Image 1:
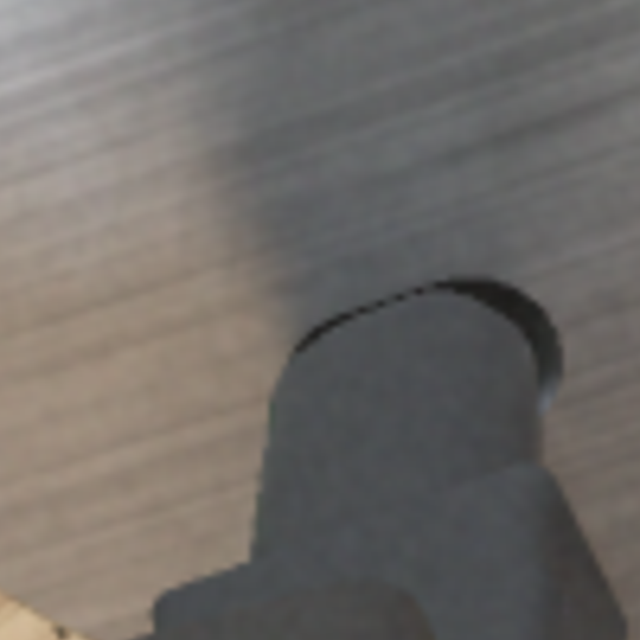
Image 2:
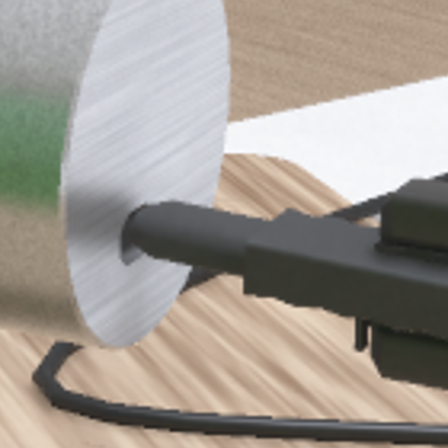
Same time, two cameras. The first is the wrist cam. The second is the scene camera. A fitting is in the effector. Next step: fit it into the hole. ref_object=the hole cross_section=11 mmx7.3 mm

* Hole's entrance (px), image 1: [421, 379]
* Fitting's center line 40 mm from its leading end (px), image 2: [428, 285]

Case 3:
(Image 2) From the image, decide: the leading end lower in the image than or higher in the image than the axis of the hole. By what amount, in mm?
Higher, 1 mm
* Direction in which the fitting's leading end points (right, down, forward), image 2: [-0.88, -0.18, 0.44]
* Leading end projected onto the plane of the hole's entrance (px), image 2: [136, 223]
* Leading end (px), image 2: [142, 224]
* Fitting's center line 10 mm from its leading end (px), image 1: [397, 496]

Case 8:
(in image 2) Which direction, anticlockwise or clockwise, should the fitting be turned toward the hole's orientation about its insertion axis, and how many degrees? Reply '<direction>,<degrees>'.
clockwise,4

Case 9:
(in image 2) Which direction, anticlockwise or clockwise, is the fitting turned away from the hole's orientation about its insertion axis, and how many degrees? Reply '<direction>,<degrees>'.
anticlockwise,4
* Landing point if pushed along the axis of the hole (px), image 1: [405, 346]
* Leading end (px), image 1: [406, 357]

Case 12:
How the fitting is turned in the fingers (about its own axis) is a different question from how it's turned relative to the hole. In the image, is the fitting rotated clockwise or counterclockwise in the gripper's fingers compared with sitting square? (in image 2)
counterclockwise

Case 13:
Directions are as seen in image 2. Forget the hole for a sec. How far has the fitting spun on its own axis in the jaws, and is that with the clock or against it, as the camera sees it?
6 degrees against the clock
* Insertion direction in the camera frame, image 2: [-0.91, -0.15, 0.40]

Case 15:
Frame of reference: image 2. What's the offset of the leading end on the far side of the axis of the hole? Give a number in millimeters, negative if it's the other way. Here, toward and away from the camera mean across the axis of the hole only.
-1
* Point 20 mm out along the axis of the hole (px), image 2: [278, 259]
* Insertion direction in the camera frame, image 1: [-0.02, -0.30, 0.95]
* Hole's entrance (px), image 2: [136, 234]

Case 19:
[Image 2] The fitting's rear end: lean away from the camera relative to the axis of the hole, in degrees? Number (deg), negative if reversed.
-3

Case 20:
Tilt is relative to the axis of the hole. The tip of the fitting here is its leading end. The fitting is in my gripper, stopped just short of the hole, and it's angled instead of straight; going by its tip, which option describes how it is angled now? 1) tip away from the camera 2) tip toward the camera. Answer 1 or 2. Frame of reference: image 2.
1

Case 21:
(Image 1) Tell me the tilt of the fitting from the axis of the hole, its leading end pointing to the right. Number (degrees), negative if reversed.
3

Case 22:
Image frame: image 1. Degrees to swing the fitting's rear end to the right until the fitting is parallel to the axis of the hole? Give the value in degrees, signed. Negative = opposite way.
3
